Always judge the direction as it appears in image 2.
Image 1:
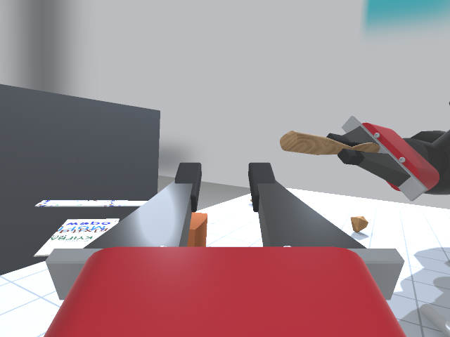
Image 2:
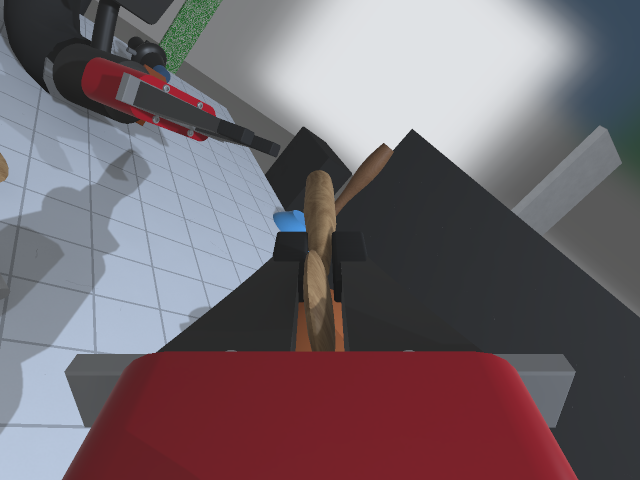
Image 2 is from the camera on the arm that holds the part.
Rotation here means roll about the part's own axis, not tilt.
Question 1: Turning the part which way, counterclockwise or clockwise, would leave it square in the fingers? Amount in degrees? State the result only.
clockwise, 13.4 deg
